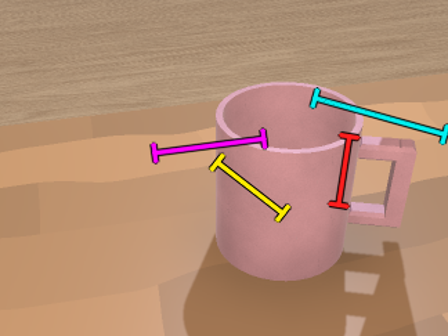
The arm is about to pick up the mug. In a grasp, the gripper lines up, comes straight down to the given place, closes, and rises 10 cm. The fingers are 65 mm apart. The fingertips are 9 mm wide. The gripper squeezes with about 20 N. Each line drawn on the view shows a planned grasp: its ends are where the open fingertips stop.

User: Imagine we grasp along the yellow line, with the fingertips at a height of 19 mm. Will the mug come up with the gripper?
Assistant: Yes
